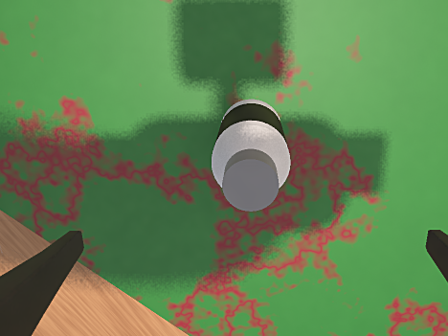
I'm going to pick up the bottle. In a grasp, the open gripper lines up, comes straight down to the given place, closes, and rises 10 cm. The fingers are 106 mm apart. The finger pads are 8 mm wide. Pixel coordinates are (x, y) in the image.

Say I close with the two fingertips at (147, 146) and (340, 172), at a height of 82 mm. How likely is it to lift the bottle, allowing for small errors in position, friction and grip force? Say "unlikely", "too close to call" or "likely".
too close to call
